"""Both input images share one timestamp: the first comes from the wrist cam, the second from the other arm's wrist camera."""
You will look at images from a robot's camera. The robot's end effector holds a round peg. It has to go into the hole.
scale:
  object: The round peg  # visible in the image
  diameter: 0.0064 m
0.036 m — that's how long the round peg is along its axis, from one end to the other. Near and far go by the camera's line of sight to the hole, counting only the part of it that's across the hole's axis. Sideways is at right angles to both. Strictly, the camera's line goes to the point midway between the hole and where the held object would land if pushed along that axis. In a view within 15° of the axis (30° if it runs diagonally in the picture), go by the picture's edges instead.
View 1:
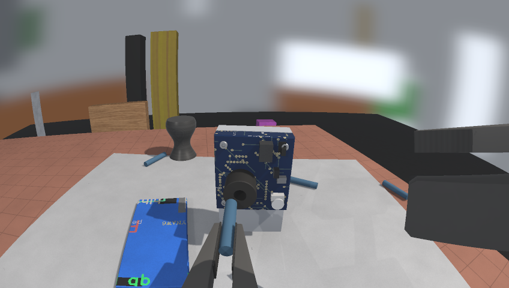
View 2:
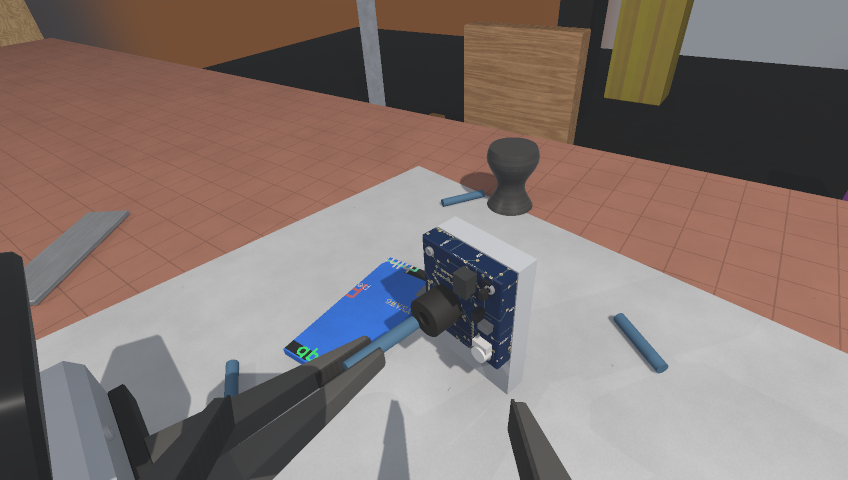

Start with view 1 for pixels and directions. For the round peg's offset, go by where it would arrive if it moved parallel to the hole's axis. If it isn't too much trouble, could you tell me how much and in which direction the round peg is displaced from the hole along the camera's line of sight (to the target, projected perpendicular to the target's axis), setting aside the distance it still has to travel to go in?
4.7 mm away from the camera

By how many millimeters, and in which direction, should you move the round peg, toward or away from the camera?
4.7 mm toward the camera

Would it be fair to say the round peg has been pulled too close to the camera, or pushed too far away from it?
pushed

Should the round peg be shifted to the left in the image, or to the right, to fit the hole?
It should be shifted to the right.

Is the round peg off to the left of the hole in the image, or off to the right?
It's off to the left.
